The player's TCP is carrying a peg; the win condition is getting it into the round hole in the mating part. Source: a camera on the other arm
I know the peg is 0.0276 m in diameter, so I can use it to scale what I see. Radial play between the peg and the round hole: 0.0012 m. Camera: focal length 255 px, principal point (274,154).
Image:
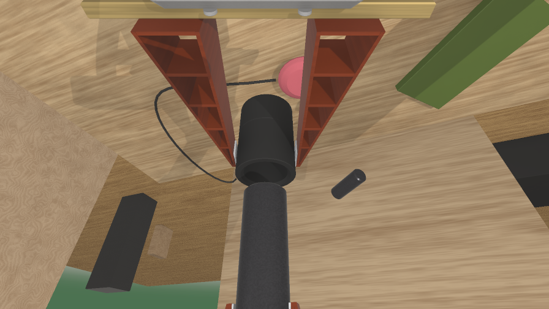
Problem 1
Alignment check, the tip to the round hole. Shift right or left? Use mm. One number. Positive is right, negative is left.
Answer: 0.1

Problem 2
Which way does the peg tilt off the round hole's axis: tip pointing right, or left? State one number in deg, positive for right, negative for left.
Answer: 0

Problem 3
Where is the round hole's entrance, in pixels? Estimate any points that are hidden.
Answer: (265,175)

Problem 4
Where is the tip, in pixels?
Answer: (265,190)

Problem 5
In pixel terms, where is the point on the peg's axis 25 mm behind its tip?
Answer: (264,228)

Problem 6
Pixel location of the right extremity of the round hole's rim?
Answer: (287,175)

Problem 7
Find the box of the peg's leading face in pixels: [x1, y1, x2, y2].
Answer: [247, 181, 283, 198]

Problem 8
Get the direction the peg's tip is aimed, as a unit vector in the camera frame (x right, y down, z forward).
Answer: [0.00, -0.82, 0.57]

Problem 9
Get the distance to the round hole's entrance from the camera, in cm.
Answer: 17.3 cm

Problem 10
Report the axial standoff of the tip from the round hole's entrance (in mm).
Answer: 11.5

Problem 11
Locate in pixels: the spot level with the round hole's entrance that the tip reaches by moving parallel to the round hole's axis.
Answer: (265,175)

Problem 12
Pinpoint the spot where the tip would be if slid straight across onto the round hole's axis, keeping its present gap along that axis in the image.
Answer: (265,190)
